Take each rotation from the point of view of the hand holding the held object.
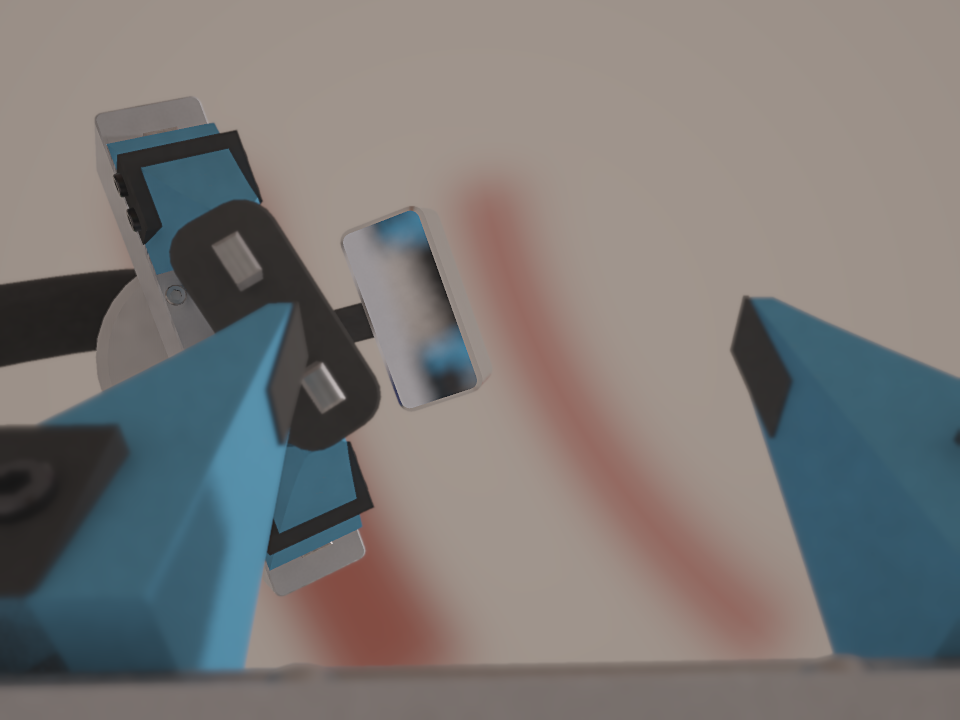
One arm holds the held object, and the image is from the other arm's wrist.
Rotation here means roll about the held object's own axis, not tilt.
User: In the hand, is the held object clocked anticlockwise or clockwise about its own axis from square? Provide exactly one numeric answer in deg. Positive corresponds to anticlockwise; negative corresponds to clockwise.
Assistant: -13
